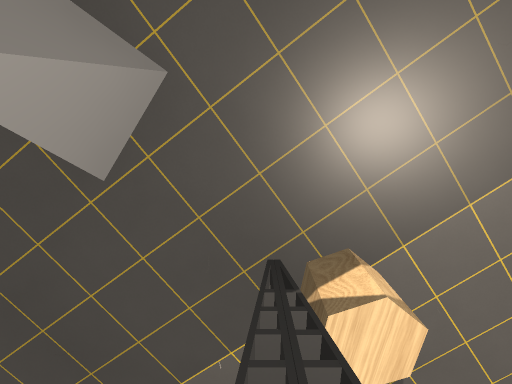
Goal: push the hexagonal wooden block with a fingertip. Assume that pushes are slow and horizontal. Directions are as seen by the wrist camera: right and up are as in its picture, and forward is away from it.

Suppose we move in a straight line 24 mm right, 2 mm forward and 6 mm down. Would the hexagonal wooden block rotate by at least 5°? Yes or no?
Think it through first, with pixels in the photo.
The push goes from (273, 266) to (323, 278).
In the photo, it goes mostly right.
The center of mass is at (351, 311). Projected to the push's height, it's at (345, 300).
The push's line passes above the center of mass.
Pushing right, above the center of mass, turns it clockwise.
Answer: Yes
